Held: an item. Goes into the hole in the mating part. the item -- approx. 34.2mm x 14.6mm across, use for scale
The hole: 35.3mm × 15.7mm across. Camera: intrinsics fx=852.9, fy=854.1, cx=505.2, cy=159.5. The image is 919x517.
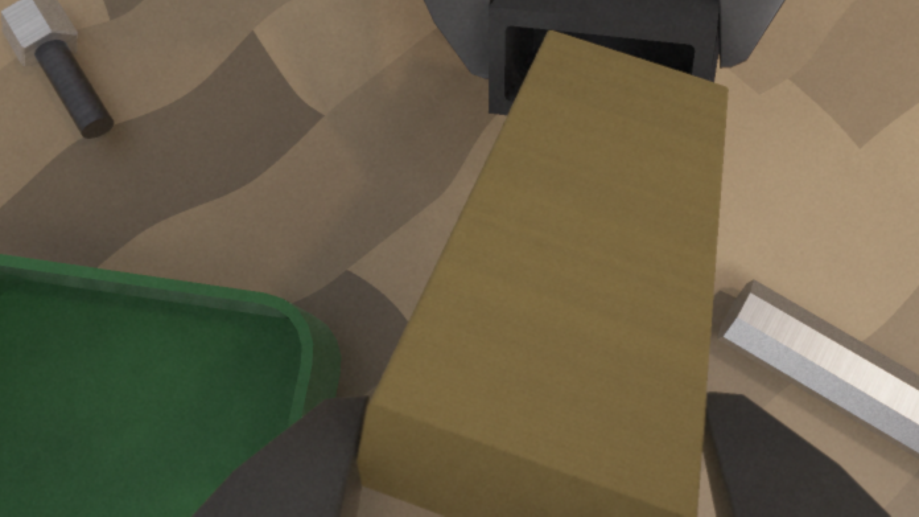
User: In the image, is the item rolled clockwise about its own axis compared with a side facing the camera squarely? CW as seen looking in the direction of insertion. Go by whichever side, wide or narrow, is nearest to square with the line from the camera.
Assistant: Yes

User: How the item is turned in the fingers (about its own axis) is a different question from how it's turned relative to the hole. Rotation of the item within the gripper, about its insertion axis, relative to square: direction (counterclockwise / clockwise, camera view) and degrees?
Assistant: clockwise, 15°

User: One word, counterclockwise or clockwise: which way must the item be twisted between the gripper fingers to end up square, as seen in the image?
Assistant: counterclockwise

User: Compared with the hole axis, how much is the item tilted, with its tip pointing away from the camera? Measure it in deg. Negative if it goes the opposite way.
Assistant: -4

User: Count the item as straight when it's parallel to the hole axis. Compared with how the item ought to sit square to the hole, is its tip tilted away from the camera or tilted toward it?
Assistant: Toward it

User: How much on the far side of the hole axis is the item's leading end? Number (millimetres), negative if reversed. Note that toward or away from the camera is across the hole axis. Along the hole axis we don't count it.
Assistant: 0

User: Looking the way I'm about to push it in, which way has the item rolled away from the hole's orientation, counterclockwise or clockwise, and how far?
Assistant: Clockwise, 13°.

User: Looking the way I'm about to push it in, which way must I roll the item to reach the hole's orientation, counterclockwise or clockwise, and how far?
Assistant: Counterclockwise, 13°.

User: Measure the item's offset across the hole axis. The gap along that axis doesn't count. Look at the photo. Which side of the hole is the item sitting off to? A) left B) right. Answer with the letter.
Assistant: B

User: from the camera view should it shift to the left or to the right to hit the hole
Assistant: to the left

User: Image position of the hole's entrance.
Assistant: (595, 74)

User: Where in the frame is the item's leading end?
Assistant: (626, 91)

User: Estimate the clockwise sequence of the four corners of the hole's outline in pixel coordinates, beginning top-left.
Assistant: (505, 25), (695, 44), (685, 122), (504, 100)

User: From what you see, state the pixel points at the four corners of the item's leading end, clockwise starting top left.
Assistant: (548, 29), (729, 87), (701, 151), (529, 95)

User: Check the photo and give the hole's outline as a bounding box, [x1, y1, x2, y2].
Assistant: [504, 25, 695, 122]

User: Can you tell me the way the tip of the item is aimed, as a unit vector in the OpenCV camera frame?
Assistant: [0.24, -0.55, 0.80]

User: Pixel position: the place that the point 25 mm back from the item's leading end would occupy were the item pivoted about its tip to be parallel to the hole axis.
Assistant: (606, 155)

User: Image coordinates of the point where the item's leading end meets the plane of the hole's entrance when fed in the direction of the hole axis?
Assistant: (627, 85)
